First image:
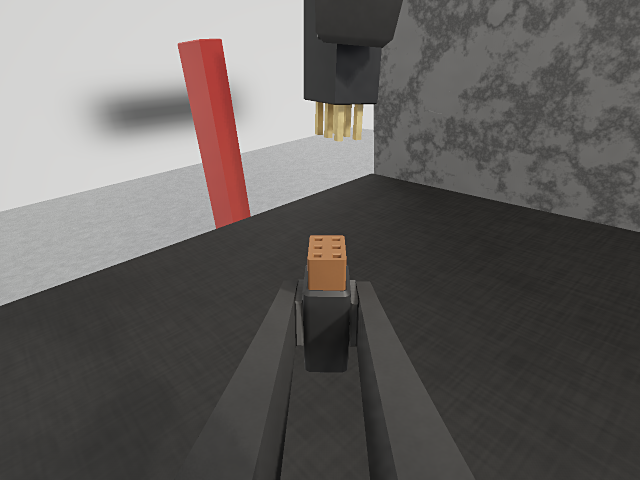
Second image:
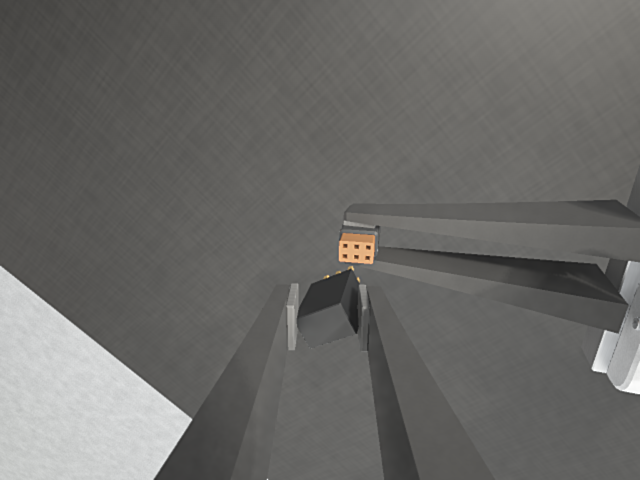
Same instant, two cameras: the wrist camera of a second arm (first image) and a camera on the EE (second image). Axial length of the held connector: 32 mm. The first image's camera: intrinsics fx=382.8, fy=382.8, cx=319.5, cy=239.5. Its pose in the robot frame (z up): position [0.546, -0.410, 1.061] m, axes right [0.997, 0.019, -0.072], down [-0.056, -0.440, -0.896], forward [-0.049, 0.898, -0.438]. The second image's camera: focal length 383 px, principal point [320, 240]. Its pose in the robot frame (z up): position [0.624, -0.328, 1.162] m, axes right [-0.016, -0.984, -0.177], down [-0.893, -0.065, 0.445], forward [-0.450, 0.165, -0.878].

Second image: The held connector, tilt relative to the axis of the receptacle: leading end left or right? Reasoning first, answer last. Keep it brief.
Leading end at [342, 278]
30 mm back along its center line: [325, 323]
If it were straight, that would be at [328, 325]
The difference has a component of 2.9 px left
At about 3.32 px/mm, that's 2.9 / 3.32 = 0.9 mm
Its tail end leans asin(0.9 / 30) = 2° that way, so its leading end points right
So: Right
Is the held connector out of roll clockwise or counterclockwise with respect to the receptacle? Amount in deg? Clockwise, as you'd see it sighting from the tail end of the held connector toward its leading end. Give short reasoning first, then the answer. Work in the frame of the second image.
Across its leading end, its midline runs from [328, 283] to [356, 273]
Matched to the receptacle, that would run from [326, 276] to [357, 280]
So it's rolled about 28° counterclockwise
So: Counterclockwise, 28°
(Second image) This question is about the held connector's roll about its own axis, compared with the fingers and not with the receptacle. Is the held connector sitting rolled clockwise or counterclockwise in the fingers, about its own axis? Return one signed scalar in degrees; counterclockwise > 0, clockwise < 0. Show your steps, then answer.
Across its leading end, its midline runs from [328, 283] to [356, 273]
Square in the fingers, that would run from [326, 276] to [357, 280]
So it's rolled about 28° counterclockwise
So: 28
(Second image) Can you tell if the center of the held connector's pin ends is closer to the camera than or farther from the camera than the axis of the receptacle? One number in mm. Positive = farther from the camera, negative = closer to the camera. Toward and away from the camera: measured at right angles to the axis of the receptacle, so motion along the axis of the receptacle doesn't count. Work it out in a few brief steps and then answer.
The second image: leading end at [342, 278], receptacle at [356, 252]
The first image: leading end at [337, 136], receptacle at [327, 246]
Let g be the gap along the axis, d the offset away from the second image's camera, and s the offset to the right in the second image
s ≈ -2.7 mm
In the second image it looks 10.8 mm out along the axis: 0.42 g + 0.91 d + 0.02 s = 10.8
In the first image it looks 27.4 mm out along the axis: 0.9 g + 0.09 d - 0.43 s = 27.4
Solving: g = 29.3 mm, d = -1.6 mm
So: -1.6
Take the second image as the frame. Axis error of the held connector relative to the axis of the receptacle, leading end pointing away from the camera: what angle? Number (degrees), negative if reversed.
1
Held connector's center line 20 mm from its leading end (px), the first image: [340, 47]
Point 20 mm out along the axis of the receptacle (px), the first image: [327, 176]
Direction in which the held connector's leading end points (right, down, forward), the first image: [-0.02, 0.91, 0.41]
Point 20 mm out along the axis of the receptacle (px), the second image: [350, 272]
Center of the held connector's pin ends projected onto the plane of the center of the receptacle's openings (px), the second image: [351, 247]
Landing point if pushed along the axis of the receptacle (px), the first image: [335, 243]
